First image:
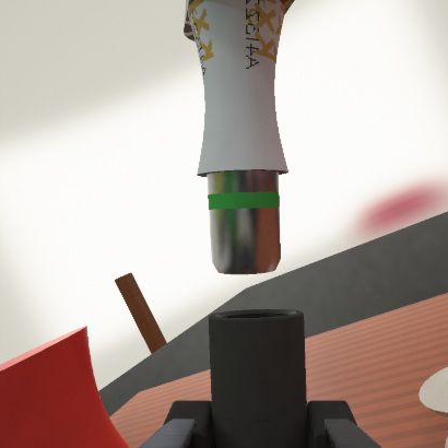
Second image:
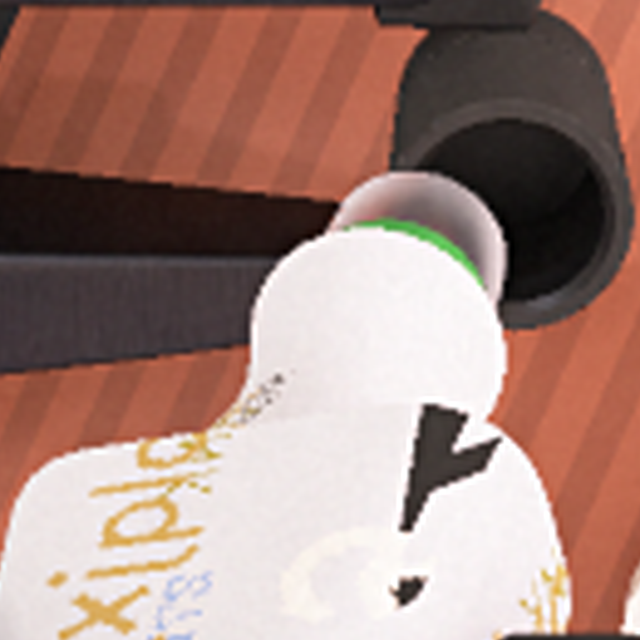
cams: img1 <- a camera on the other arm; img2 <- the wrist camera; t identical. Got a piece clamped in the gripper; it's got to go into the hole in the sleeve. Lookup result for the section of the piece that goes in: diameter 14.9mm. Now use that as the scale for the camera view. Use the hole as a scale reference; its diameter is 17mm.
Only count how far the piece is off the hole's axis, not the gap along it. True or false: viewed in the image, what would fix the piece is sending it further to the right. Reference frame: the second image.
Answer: True
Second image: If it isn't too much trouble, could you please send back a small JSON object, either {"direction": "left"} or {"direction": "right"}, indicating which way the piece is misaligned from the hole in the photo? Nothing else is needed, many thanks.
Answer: {"direction": "left"}
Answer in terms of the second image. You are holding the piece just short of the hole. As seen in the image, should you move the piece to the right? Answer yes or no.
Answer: Yes
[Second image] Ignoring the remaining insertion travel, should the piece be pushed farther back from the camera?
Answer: Yes.
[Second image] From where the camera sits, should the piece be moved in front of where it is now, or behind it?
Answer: behind
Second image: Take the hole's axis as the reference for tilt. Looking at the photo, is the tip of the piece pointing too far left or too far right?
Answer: It's pointing too far right.
